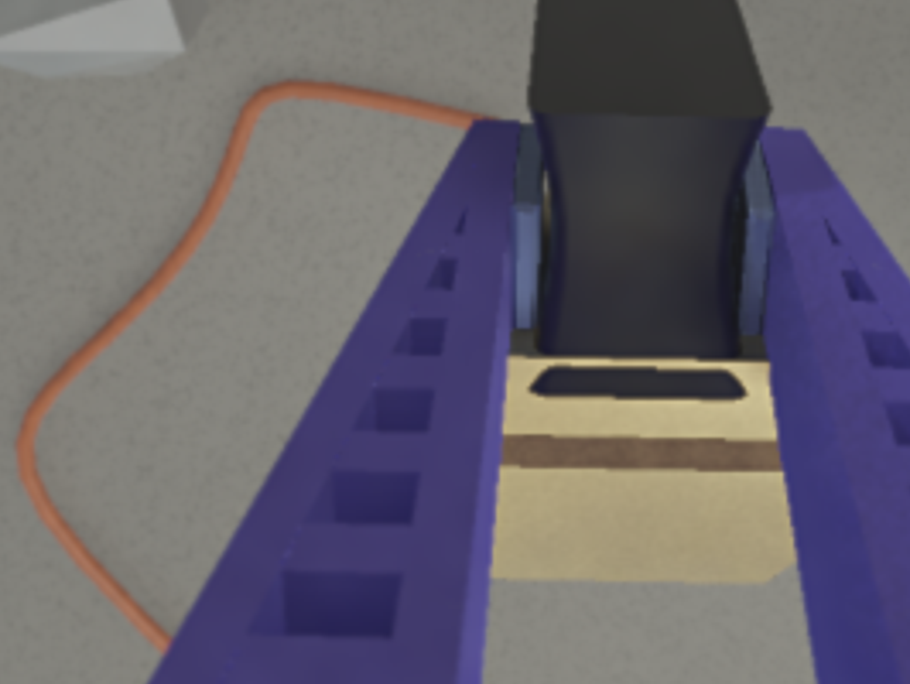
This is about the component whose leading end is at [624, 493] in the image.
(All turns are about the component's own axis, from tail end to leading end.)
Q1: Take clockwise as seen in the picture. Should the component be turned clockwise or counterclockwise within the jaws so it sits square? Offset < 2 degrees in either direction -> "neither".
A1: neither
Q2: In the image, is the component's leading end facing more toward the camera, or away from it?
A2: away
